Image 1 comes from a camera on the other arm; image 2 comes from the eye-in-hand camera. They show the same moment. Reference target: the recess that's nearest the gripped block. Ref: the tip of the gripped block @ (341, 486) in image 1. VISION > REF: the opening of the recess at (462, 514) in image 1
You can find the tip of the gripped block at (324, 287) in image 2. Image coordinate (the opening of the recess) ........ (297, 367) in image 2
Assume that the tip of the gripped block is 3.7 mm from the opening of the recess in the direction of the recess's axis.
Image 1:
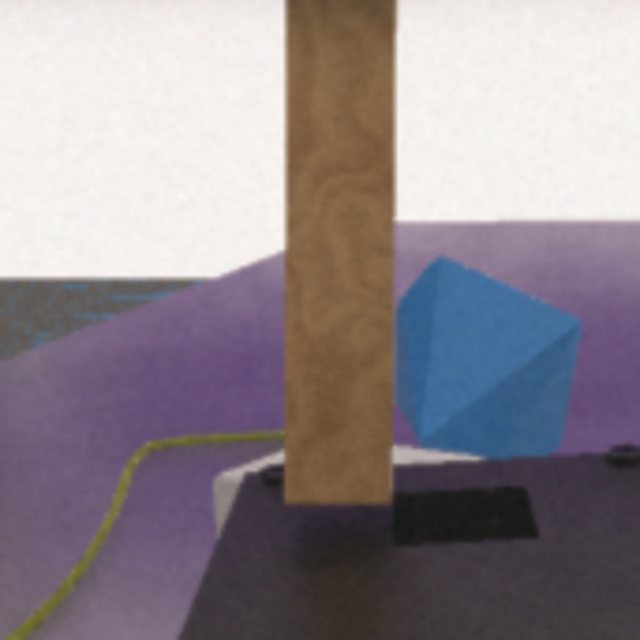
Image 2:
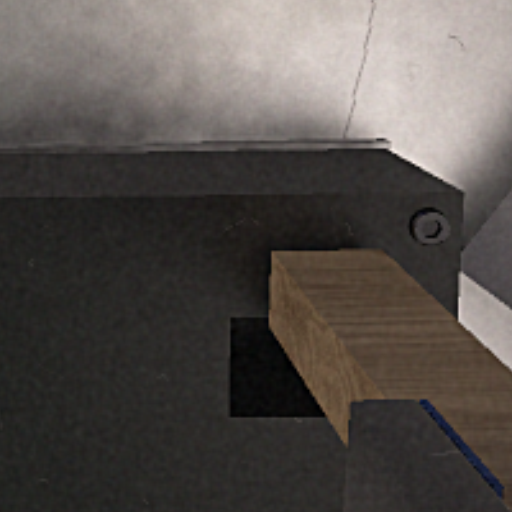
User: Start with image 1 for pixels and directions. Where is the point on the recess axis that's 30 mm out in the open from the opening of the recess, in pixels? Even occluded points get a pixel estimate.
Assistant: (453, 278)
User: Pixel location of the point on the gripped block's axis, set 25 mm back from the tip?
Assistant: (342, 289)
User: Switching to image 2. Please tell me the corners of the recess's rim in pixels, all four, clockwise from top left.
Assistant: (230, 317), (367, 316), (363, 417), (228, 417)
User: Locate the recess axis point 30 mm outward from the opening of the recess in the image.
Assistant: (354, 451)
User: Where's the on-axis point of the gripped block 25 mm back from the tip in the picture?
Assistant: (380, 354)
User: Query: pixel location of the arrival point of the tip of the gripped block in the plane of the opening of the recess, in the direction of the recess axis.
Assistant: (317, 280)
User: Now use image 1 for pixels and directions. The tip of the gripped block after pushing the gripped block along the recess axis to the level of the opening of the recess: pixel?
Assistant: (342, 514)
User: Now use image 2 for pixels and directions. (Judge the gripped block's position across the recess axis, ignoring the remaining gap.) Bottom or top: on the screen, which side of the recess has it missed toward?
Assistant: top
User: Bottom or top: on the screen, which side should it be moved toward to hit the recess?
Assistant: bottom
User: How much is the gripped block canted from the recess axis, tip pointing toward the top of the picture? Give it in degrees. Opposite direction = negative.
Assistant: 3
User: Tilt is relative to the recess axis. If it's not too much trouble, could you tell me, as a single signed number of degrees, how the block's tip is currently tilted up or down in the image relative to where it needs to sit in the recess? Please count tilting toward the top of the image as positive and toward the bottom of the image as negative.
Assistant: +3°
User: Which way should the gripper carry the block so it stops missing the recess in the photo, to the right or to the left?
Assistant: It should carry it to the left.
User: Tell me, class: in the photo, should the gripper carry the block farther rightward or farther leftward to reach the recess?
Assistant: It should carry it farther leftward.
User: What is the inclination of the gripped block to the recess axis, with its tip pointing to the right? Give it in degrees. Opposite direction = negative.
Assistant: -1
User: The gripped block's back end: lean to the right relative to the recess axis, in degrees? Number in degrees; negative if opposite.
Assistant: 1
